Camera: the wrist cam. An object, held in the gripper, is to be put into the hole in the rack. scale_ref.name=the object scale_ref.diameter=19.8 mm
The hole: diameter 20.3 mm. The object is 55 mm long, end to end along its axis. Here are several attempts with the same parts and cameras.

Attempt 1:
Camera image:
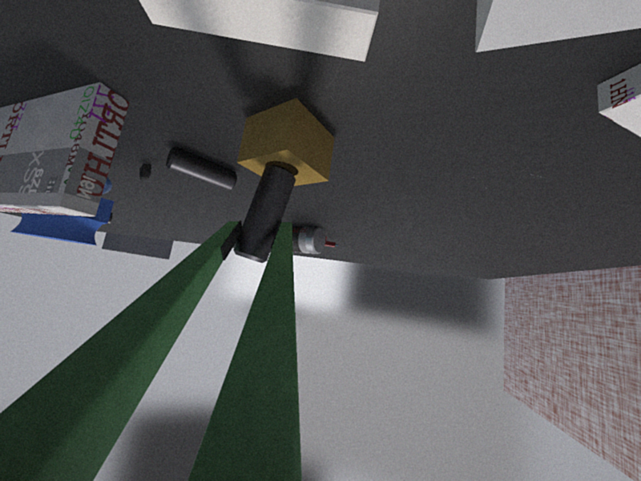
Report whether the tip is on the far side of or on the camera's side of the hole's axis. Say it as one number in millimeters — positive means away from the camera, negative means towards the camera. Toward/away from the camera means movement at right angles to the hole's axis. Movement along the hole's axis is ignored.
+0.1
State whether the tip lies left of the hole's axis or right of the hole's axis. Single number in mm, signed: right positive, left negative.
0.0
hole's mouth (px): (282, 169)
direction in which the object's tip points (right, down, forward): [0.31, -0.94, 0.17]

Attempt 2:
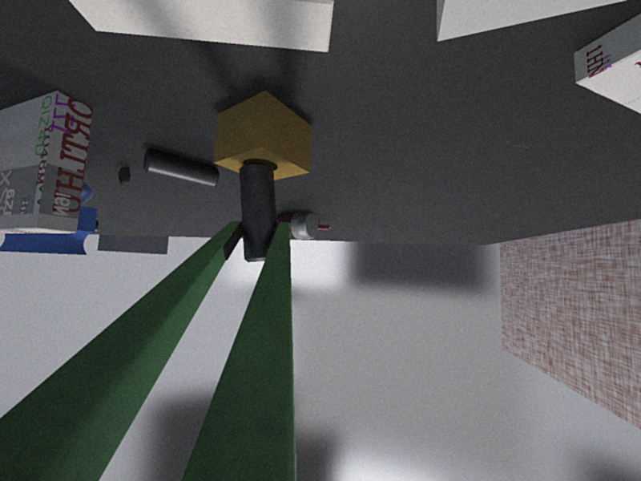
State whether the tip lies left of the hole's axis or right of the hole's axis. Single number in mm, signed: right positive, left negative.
-2.3
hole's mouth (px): (260, 165)
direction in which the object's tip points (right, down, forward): [-0.07, -1.00, 0.06]

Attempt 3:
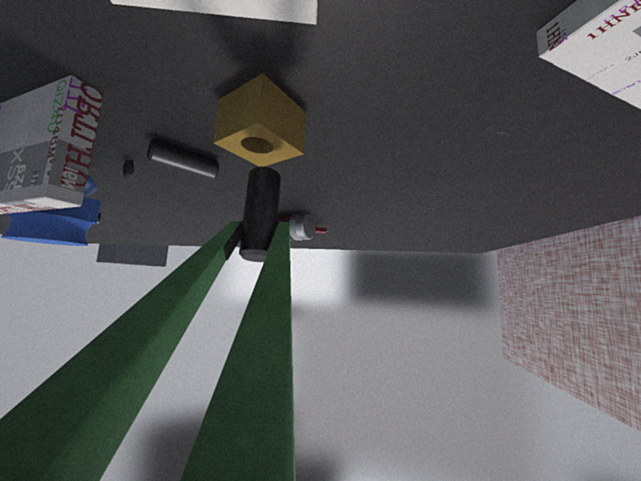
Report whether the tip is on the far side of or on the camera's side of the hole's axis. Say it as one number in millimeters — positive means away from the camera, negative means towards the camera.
+1.1
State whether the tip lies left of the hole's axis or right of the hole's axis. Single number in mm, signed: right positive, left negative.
+6.2
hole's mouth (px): (257, 145)
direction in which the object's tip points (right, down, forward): [0.01, -0.94, 0.35]

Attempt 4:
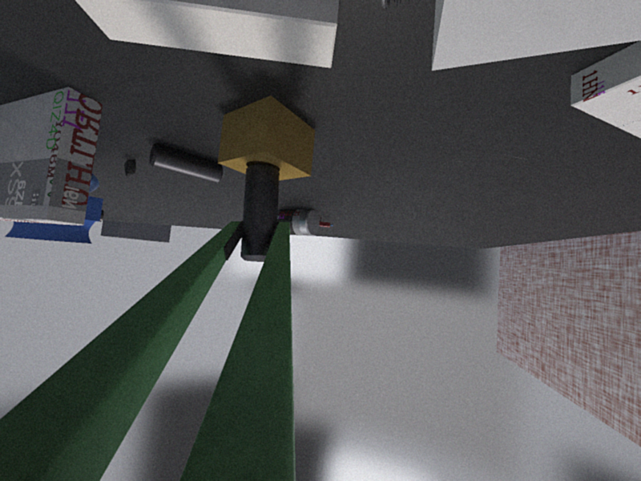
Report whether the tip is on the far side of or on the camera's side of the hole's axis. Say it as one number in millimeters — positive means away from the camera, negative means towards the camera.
-0.1
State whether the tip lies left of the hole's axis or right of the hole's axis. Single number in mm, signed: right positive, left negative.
0.0
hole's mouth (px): (263, 167)
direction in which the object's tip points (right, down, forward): [0.01, -0.98, 0.17]

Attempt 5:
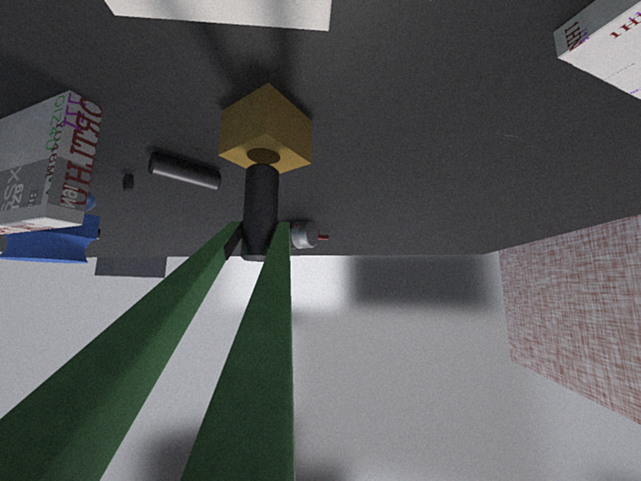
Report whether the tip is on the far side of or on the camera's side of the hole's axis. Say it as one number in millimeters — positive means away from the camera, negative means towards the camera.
0.0
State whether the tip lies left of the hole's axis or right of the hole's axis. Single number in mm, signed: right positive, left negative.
0.0
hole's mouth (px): (263, 156)
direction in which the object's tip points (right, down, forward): [0.01, -0.98, 0.17]
